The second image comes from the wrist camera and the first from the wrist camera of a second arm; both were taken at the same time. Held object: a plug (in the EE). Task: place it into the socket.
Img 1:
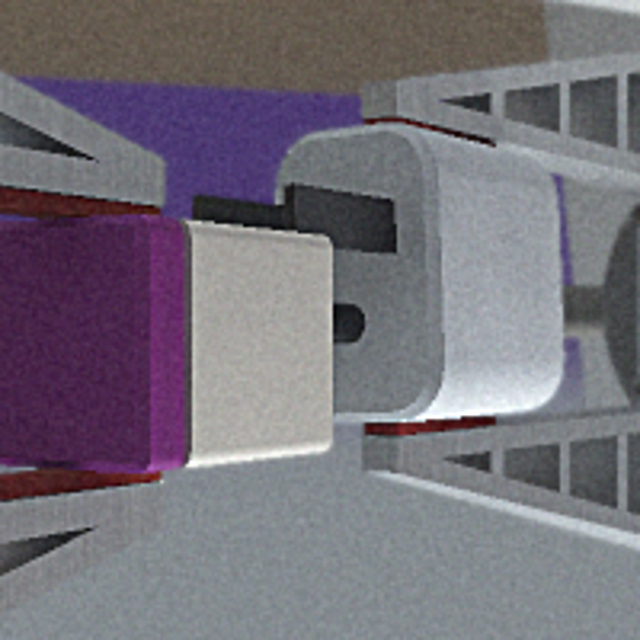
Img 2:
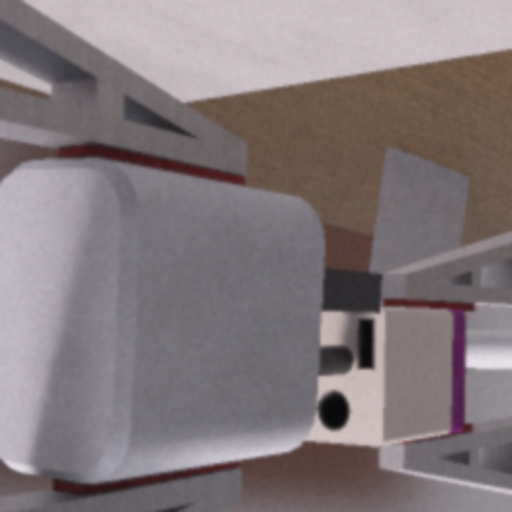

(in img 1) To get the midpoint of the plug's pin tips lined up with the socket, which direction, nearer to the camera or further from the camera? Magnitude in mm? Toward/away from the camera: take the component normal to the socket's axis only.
Nearer, 3.1 mm
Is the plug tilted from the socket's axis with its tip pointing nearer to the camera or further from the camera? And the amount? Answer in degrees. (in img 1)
0°
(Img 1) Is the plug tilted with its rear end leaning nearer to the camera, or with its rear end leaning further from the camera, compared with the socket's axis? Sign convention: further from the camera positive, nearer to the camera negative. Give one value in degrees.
0
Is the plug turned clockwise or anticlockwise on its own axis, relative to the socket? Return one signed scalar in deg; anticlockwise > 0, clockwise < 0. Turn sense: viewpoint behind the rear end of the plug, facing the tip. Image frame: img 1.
-2
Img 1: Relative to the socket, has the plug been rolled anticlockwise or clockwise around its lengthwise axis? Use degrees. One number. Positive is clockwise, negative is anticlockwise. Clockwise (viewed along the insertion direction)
+2
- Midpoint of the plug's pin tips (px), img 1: [241, 265]
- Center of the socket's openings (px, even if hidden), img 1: [256, 343]
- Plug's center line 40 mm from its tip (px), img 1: [458, 282]
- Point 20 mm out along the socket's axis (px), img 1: [378, 343]
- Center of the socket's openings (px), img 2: [334, 374]
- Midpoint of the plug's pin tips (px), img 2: [345, 323]
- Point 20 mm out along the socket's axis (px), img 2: [235, 380]
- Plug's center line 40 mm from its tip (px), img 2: [114, 319]
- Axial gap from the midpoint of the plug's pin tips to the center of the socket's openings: 0.7 mm
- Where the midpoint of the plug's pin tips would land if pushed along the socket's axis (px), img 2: [348, 323]
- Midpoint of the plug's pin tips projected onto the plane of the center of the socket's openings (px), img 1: [236, 265]
